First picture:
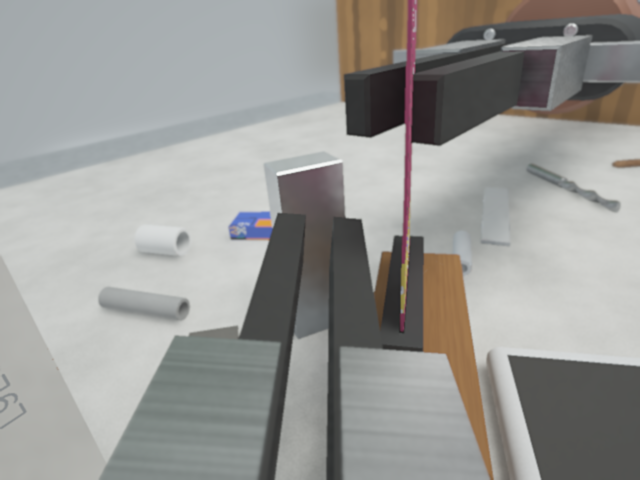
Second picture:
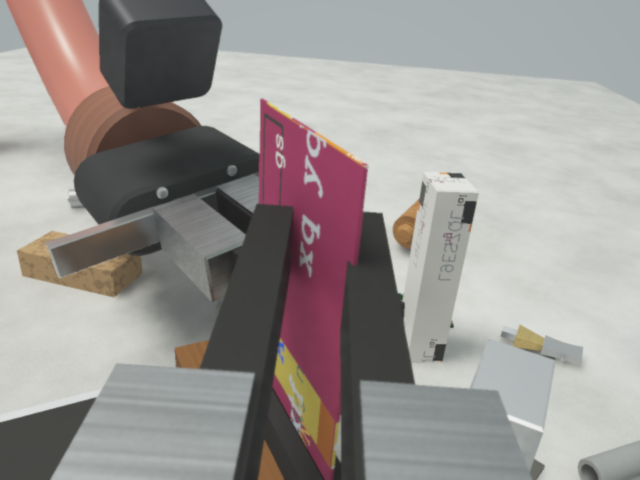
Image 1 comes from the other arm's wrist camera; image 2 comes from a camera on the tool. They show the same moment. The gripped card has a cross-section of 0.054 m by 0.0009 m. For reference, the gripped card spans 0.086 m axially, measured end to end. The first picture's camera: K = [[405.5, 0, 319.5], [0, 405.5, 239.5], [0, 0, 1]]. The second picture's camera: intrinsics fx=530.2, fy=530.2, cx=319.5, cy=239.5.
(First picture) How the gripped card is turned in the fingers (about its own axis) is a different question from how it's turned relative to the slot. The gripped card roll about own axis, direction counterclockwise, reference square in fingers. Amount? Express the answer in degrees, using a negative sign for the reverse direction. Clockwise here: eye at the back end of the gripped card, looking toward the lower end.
+28
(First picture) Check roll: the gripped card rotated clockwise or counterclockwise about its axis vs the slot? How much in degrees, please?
0°
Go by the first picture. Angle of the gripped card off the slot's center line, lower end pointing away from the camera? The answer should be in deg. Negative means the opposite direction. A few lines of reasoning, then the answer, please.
If it were straight, the gripped card would be seen about 57° from end-on
It's seen about 57° from end-on
Its back end leans 57 - 57 = 0°
Answer: 0
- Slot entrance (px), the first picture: (405, 279)
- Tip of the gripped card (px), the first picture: (405, 279)
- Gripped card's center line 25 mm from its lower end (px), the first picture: (407, 211)
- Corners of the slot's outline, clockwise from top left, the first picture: (406, 242), (410, 242), (404, 331), (399, 331)
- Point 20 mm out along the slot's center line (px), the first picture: (406, 226)
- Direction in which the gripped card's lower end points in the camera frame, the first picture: [0.07, 0.88, 0.46]
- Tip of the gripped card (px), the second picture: (289, 413)
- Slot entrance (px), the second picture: (289, 414)
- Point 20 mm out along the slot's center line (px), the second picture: (292, 360)
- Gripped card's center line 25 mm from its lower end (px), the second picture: (292, 345)
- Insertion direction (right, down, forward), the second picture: [-0.07, 0.89, 0.45]
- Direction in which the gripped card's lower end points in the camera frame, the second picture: [-0.07, 0.89, 0.45]
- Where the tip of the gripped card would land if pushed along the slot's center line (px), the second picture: (288, 414)
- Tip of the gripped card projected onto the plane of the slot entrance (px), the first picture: (405, 279)
